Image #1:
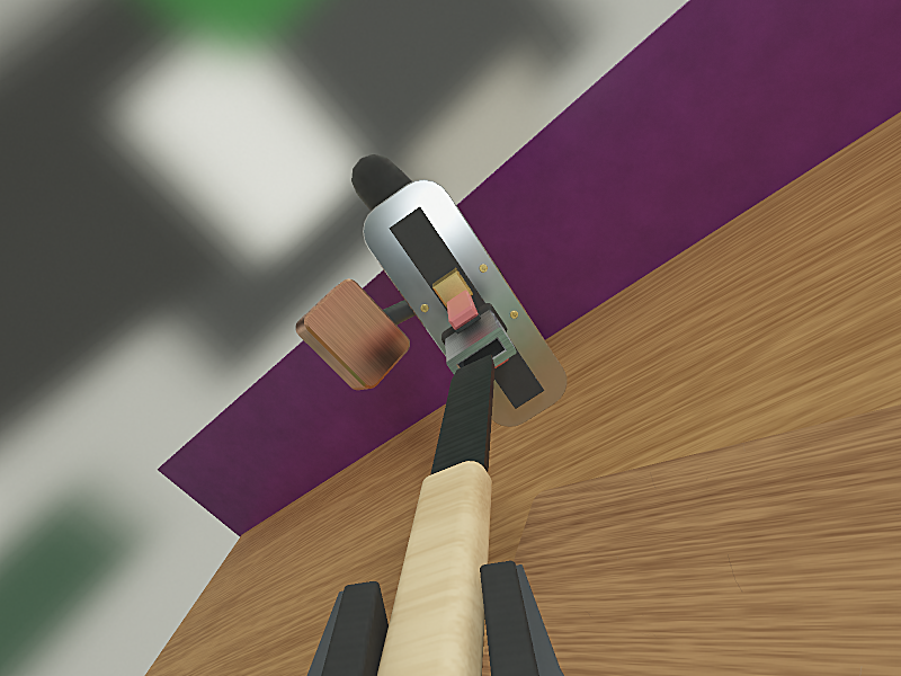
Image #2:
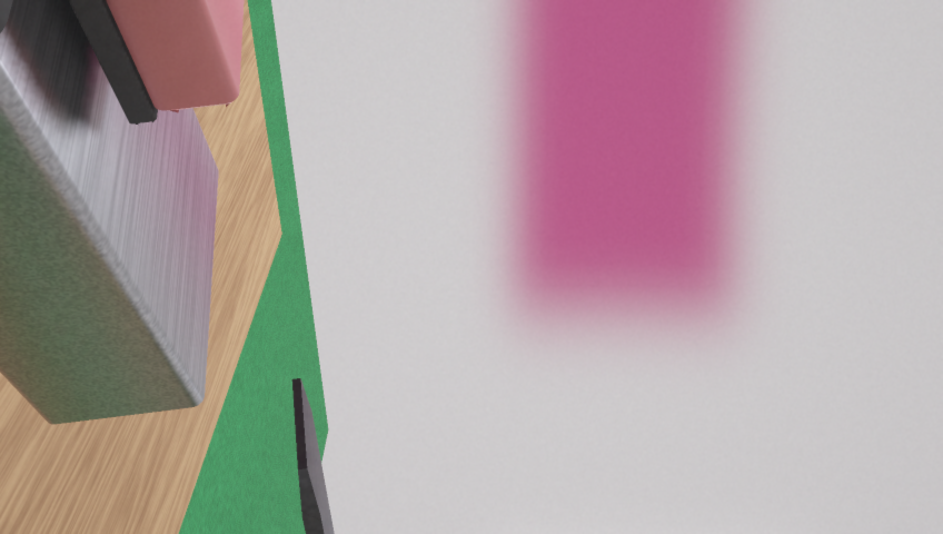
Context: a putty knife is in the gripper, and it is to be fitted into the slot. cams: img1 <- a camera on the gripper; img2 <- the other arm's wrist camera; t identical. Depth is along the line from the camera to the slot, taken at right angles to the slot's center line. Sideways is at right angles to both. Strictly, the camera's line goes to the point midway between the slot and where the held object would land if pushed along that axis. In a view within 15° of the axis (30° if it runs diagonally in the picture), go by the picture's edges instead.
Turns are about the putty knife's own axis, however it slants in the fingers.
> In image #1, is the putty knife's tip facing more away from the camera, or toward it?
away

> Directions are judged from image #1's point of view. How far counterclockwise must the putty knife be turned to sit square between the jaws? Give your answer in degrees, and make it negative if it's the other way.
-21.1

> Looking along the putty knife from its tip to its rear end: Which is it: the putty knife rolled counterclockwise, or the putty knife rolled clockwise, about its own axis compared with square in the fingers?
clockwise
